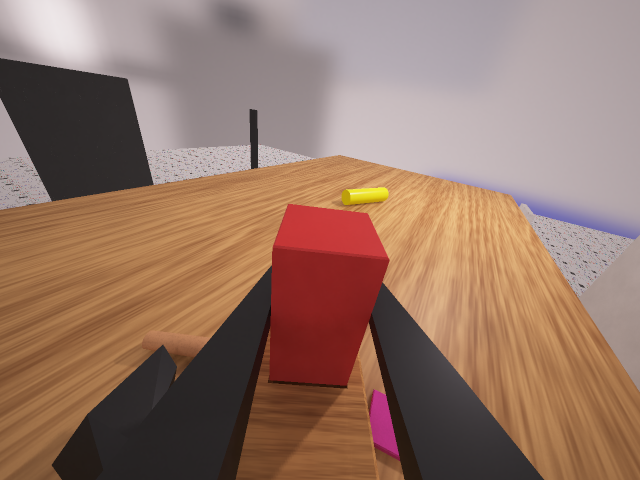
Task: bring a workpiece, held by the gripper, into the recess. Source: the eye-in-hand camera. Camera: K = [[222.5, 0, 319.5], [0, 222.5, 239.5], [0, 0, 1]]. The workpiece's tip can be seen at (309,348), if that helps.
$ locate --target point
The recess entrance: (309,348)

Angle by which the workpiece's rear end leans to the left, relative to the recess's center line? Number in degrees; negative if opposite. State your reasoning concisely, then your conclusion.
Leading end at (309,348)
50 mm back along its center line: (323,267)
If it were straight, that would be at (323,267)
The difference has a component of 0.5 px to the left
At about 2.6 px/mm, that's 0.5 / 2.6 = 0.2 mm
Its rear end leans asin(0.2 / 50) = 0° that way
Answer: 0
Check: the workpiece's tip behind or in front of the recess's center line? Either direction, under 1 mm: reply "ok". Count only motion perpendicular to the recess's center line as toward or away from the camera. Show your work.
Leading end at (309,348), recess at (309,348)
Gap along the axis ≈ 0.3 mm
Pushed straight in, it lands at (309,348)
Its miss has a component of 0.4 px away from the viewer
Scale that way ≈ 1.86 px/mm
Offset = 0.4 / 1.86 = 0.2 mm
Answer: ok
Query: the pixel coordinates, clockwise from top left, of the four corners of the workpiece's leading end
(282,318), (339,323), (345,384), (270,379)
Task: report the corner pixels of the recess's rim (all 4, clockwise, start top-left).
(280,317), (341,323), (347,388), (267,382)
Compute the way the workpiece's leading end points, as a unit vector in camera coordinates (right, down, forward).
[-0.13, 0.86, 0.49]
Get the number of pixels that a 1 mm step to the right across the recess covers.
2.0
